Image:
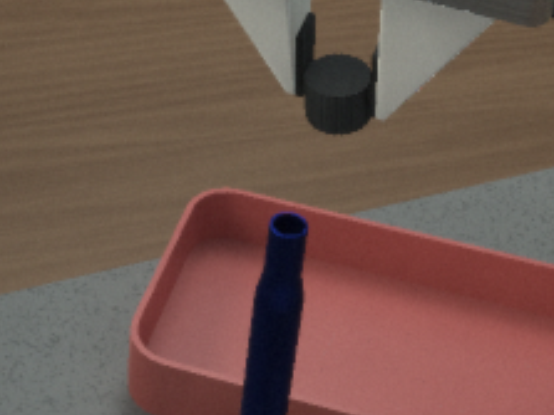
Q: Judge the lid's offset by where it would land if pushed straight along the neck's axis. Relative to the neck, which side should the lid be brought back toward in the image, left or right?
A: Left
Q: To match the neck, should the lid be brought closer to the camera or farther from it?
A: Closer
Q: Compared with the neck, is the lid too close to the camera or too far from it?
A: Too far
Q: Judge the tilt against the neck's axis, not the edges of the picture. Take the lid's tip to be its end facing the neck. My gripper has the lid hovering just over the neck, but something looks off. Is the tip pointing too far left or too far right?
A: Too far right.
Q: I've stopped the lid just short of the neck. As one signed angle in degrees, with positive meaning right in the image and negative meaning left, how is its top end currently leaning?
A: -7°
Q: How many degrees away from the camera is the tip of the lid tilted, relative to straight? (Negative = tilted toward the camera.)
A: 7°
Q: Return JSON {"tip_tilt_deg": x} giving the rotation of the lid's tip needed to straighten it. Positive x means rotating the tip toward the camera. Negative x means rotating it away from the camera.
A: {"tip_tilt_deg": 7}
